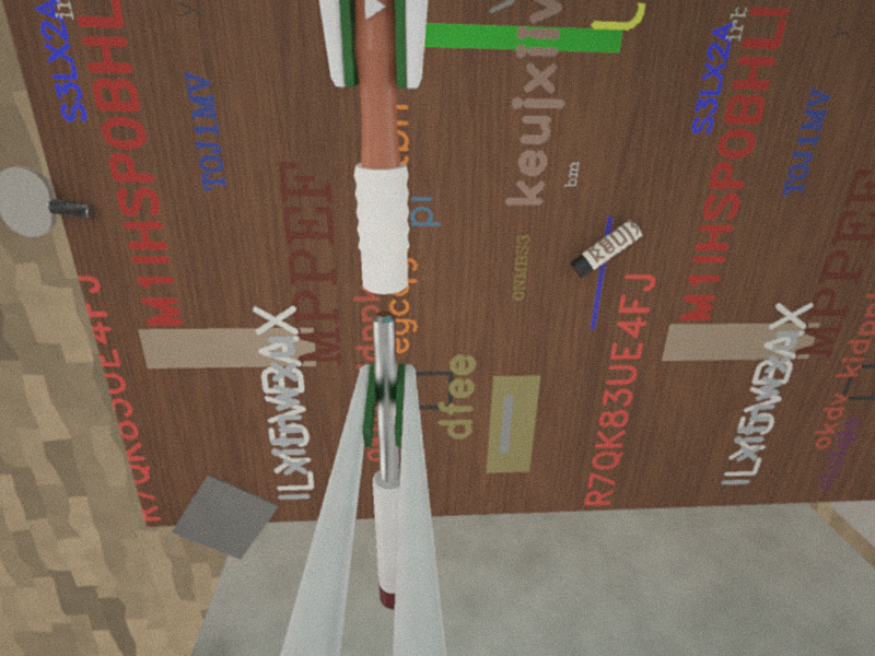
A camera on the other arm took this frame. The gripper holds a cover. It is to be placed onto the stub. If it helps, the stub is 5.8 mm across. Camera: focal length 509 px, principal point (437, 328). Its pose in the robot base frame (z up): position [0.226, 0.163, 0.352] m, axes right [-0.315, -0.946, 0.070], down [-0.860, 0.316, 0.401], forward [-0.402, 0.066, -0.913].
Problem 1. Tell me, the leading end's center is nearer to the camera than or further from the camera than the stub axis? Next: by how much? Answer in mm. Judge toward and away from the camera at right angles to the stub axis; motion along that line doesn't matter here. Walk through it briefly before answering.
Leading end at (385, 285), stub at (383, 313)
Gap along the axis ≈ 6.3 mm
Pushed straight on, it lands at (386, 308)
Its miss has a component of 5.4 px further from the camera
Scale that way ≈ 1.79 px/mm
Offset = 5.4 / 1.79 = 3.0 mm
=> Further, 3.0 mm
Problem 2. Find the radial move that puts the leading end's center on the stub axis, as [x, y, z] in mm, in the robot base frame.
[0.0, 0.6, 3.0]
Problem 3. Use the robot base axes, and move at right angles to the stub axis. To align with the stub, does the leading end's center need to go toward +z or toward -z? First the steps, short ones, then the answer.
Move to the right ≈ -0.7 mm, along [-0.32, -0.95, -0.04]
Move further from the camera ≈ -3.0 mm, along [0.09, 0.01, -1.00]
z: -0.7 × -0.04 + -3.0 × -1.0 = 3.0 mm
=> +z
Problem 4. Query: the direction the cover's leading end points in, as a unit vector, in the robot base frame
[-0.94, 0.32, -0.08]
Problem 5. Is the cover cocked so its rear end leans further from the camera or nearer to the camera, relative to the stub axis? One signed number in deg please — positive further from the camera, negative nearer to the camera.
0
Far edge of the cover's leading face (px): (385, 276)
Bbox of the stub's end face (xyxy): [376, 310, 390, 316]
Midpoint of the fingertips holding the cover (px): (377, 86)
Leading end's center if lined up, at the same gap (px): (382, 290)
